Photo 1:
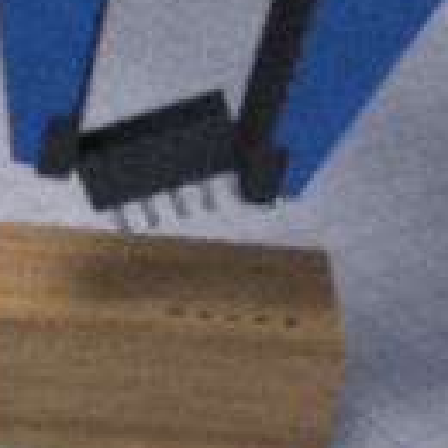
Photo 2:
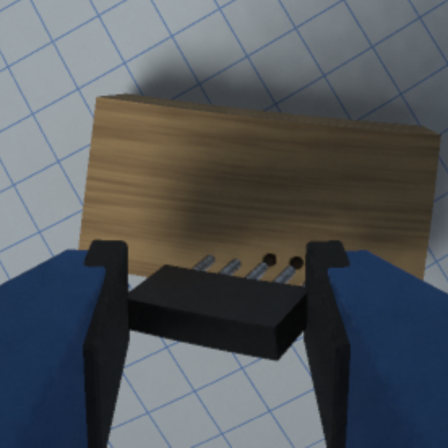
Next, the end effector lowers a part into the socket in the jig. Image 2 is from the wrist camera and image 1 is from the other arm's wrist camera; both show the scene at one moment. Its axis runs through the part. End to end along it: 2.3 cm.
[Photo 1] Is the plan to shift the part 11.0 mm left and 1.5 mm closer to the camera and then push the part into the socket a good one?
No. That move goes the wrong way. Swing the part's tail end 19 deg right and 21 deg farther from the camera, pivoting on its leading end. Turn it 7 deg clockwise, as seen from its tail end. Shift the part 11.0 mm right and 1.5 mm closer to the camera. Then push it straight in.
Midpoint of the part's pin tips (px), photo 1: [183, 216]
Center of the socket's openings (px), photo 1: [234, 316]
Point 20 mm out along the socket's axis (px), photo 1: [248, 218]
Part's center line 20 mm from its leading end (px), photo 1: [150, 135]
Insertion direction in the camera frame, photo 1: [-0.10, 0.85, 0.51]
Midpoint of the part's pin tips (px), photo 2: [262, 267]
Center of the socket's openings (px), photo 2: [323, 265]
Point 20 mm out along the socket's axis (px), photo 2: [324, 290]
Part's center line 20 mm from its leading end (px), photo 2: [204, 322]
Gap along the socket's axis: 17.9 mm
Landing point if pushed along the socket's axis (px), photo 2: [268, 247]
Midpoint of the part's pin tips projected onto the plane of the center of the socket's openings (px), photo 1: [173, 304]

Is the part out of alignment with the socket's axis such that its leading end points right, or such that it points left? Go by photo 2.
Right

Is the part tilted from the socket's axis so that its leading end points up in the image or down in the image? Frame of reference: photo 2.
Up

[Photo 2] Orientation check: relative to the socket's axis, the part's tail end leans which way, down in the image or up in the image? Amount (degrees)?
Down, 15 deg
